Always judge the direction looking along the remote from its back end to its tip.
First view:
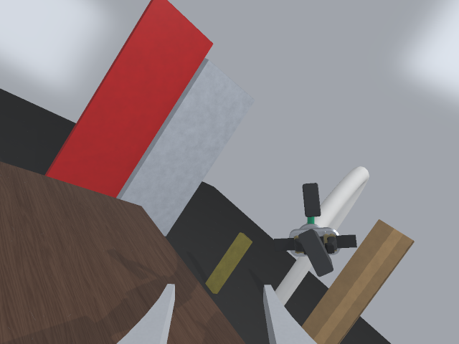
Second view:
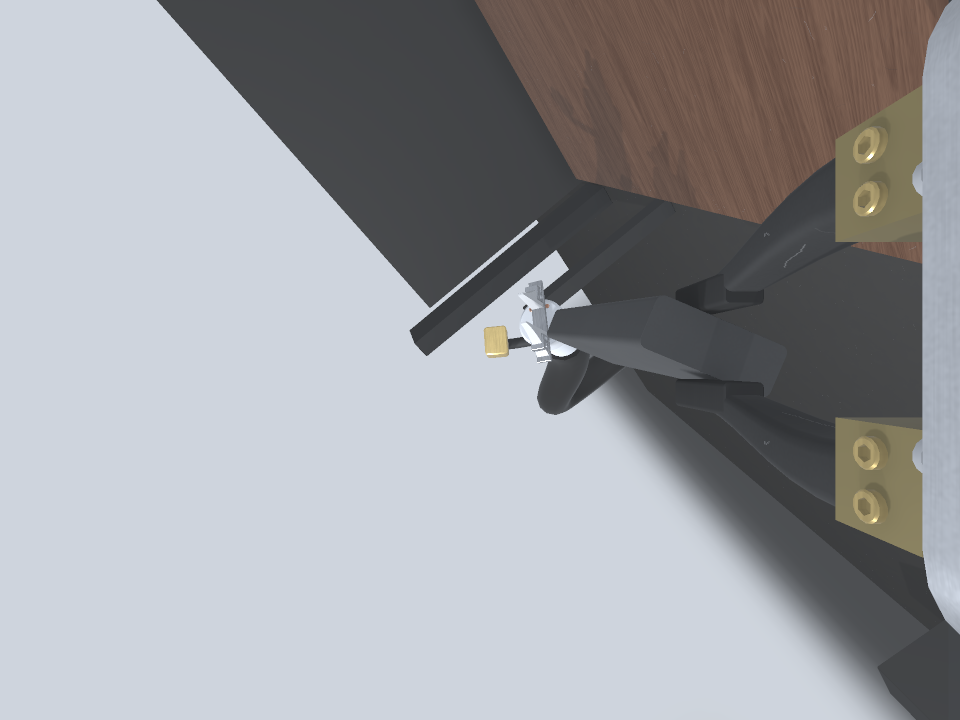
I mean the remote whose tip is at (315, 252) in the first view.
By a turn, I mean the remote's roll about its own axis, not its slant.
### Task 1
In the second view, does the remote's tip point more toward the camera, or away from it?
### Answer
Away
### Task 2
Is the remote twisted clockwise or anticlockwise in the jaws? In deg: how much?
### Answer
Clockwise, 22 deg
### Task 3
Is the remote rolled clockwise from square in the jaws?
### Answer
Yes
